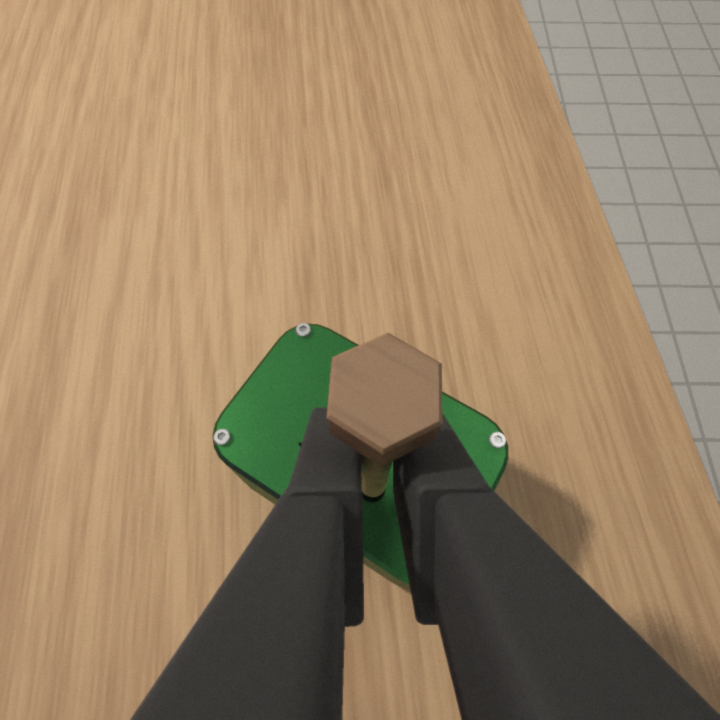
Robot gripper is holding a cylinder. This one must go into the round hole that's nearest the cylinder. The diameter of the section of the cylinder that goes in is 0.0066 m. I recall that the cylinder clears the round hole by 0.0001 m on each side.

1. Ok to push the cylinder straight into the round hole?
Yes. It's lined up and straight, so slide it straight in.
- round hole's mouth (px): (372, 489)
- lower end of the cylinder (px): (372, 483)
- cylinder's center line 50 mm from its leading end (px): (380, 425)
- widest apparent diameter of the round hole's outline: 26 px
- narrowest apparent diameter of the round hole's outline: 26 px
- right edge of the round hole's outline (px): (385, 489)
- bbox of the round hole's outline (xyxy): [359, 476, 385, 502]
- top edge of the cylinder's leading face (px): (372, 470)
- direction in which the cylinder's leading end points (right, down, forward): [0.00, 0.41, 0.91]
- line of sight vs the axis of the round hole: 10 degrees
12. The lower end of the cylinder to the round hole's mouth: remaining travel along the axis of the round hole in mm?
Unclear when looking along the axis: probably 0 to 11 mm. A look from the side would help.
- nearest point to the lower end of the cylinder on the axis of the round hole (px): (373, 483)
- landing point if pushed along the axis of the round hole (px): (372, 489)
